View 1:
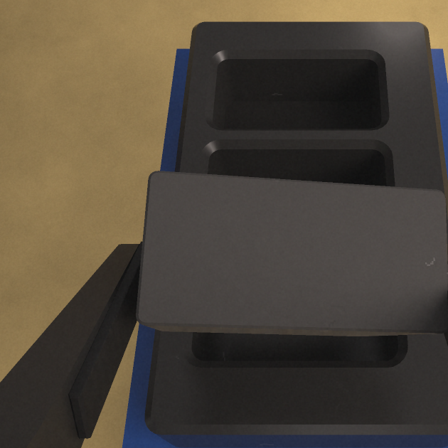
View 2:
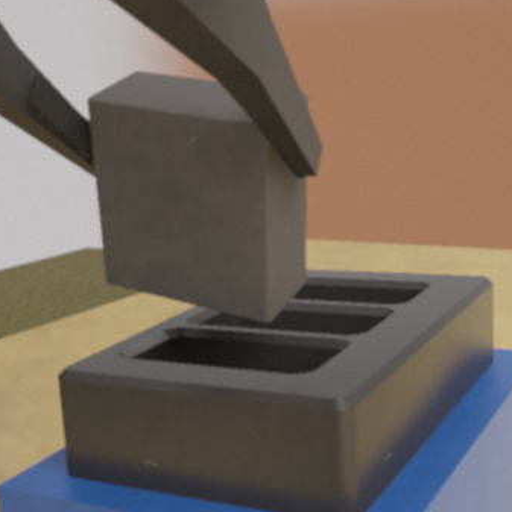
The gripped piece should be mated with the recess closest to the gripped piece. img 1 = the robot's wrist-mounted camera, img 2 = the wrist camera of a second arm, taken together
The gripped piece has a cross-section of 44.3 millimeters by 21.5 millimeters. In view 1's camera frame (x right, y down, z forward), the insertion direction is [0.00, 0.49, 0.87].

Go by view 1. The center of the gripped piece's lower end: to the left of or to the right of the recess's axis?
left
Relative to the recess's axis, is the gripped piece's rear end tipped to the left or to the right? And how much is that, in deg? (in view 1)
8 degrees right
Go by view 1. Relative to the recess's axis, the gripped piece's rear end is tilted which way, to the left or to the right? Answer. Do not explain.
right
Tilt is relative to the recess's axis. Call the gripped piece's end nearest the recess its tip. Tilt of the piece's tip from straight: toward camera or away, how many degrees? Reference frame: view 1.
Away, 16°
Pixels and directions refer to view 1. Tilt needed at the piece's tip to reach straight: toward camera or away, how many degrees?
Toward, 16°
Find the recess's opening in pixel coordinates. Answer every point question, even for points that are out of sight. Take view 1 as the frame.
(295, 304)
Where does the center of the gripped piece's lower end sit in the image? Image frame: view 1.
(265, 283)
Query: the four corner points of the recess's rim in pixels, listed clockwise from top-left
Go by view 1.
(198, 255), (392, 255), (400, 358), (188, 358)
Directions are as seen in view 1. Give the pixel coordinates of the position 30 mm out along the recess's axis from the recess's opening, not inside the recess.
(292, 255)
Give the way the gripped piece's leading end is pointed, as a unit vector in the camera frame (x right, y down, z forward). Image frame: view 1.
[-0.17, 0.24, 0.95]
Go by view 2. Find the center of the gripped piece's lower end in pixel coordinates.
(205, 282)
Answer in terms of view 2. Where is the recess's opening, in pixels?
(232, 348)
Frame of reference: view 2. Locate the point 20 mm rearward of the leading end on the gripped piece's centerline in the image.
(201, 208)
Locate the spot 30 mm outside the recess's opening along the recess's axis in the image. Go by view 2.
(224, 226)
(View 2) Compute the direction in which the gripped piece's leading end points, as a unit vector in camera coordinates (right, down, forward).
[0.04, 0.87, 0.50]
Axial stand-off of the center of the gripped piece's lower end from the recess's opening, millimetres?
16 mm
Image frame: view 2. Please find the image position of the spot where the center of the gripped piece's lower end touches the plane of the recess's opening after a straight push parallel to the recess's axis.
(209, 346)
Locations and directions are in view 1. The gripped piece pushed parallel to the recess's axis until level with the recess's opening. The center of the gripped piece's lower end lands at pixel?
(269, 306)
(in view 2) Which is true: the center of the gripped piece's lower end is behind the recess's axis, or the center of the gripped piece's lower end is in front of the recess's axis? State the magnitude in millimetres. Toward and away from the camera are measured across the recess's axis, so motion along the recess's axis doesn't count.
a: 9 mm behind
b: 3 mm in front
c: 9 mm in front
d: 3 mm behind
d
